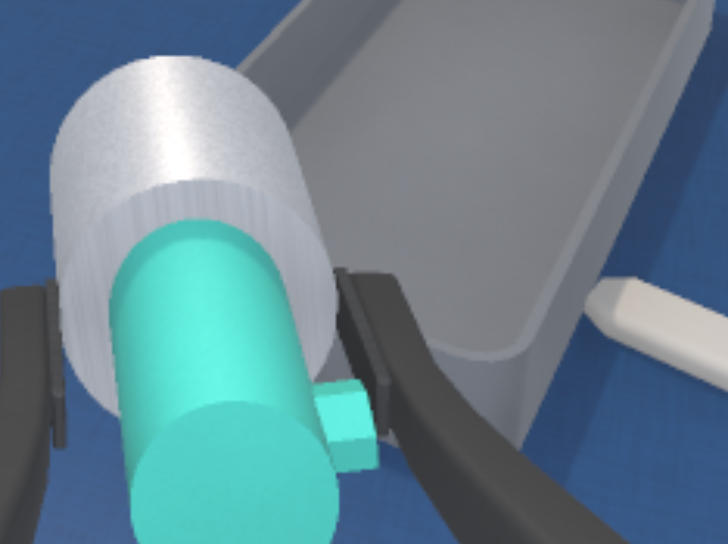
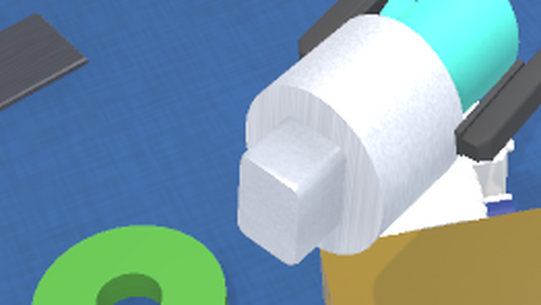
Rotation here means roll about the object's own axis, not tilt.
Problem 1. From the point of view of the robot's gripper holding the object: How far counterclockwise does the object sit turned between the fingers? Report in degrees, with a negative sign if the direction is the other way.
+6
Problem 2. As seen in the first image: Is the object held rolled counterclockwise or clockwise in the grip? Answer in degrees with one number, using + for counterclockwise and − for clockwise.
+6
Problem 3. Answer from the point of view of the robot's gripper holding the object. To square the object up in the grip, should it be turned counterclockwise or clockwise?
clockwise
